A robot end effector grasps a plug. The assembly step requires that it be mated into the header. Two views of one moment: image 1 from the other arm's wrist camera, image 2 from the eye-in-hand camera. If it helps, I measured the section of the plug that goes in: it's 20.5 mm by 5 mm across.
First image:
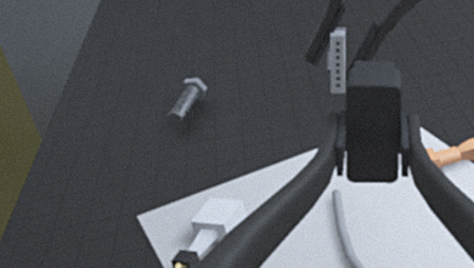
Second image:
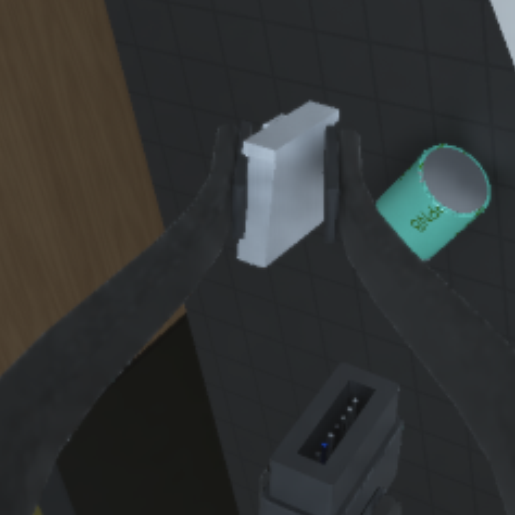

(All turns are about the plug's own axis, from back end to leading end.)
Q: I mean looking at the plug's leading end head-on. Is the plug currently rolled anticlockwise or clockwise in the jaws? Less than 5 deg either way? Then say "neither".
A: Anticlockwise
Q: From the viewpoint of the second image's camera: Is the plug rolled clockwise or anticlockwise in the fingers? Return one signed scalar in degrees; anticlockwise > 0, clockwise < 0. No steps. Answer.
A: -27
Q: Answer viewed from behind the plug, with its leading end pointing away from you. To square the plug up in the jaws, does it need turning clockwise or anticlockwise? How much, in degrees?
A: Anticlockwise, 27 deg
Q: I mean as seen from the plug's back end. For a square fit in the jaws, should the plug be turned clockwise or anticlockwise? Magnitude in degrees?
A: Anticlockwise, 27 deg
